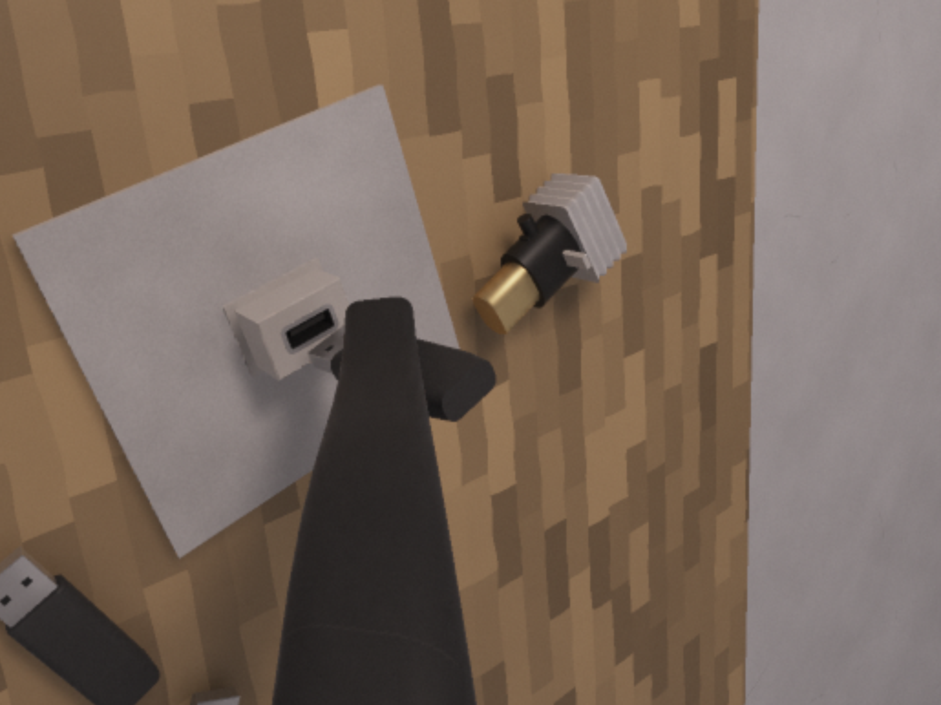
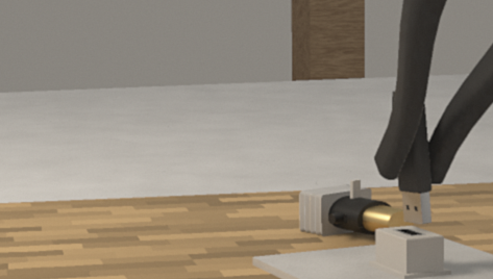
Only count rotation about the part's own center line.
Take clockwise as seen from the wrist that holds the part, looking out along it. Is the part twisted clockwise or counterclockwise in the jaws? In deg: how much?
counterclockwise, 12°
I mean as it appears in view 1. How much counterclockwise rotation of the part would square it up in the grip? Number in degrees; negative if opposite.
-12
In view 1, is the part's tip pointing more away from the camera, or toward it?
away
